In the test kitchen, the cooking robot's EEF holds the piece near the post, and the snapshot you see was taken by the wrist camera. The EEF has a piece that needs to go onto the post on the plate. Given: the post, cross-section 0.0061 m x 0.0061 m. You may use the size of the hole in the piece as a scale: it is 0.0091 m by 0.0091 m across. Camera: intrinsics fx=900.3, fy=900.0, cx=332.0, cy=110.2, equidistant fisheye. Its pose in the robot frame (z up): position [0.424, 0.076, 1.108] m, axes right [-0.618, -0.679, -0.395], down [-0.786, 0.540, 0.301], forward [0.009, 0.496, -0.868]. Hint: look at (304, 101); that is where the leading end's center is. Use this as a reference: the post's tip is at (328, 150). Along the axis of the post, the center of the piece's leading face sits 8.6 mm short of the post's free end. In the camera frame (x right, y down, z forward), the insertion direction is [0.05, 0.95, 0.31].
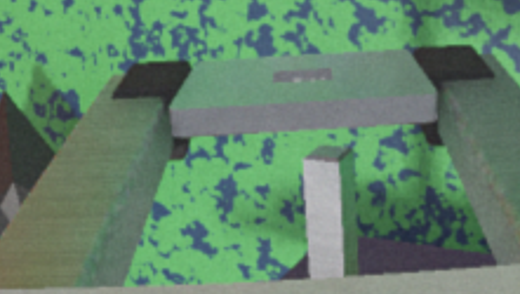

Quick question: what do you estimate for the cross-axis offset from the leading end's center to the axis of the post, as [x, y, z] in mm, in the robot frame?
[-1.8, -2.1, -2.0]
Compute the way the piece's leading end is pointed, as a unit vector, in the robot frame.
[-0.79, 0.61, 0.07]
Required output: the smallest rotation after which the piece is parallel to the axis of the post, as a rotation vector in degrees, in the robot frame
[-2, -3, -2]
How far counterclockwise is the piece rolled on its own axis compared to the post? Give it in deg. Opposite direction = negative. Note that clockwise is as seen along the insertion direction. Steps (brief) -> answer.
Across its leading end, its midline runs from (186, 108) to (421, 94)
Matched to the post, that would run from (203, 96) to (416, 106)
So it's rolled about 26° counterclockwise
Final answer: 26
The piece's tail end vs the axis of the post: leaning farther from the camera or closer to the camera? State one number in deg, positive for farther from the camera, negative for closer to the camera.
4
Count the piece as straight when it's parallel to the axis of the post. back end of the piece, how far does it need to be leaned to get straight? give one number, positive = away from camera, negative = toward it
-4°
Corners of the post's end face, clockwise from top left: (307, 154), (320, 144), (348, 147), (336, 157)
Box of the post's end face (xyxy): [307, 144, 348, 157]
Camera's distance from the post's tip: 14.2 cm
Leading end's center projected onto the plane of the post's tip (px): (307, 153)
